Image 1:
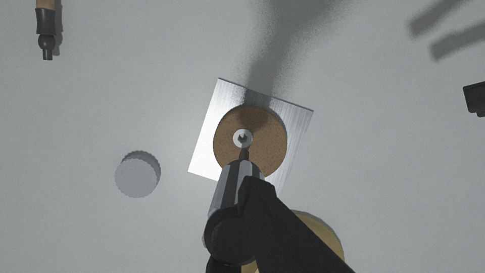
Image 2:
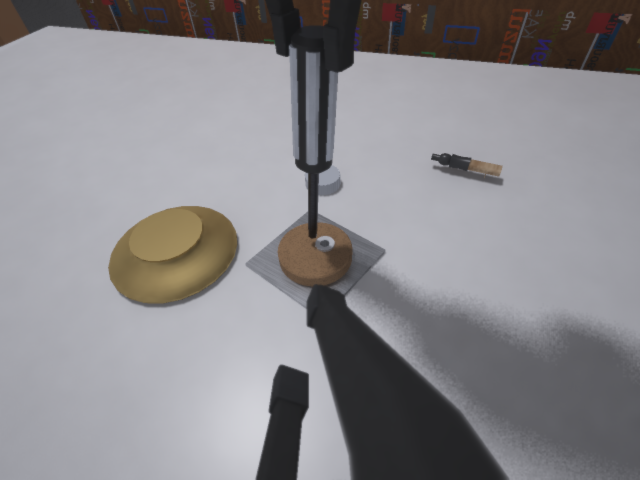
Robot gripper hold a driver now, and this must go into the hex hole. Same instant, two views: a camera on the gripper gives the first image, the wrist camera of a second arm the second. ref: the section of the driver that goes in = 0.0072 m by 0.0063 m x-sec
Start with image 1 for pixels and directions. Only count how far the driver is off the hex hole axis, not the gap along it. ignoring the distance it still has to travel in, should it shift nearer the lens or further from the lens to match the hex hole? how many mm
nearer the lens, 9.4 mm

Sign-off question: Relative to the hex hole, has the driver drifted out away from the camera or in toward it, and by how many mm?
Out away from the camera, 9.4 mm

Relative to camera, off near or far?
Far

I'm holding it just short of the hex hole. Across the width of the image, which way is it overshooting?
To the right.

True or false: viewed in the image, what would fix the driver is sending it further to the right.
False

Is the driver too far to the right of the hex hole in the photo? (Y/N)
Y

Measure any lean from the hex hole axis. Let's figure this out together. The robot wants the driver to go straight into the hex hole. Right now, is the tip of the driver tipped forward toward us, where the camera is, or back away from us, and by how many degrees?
Back away from us, 4 degrees.

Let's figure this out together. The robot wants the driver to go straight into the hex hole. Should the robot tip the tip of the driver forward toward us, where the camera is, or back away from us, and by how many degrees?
Forward toward us, 4 degrees.

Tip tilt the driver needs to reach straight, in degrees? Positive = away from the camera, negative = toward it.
-4°
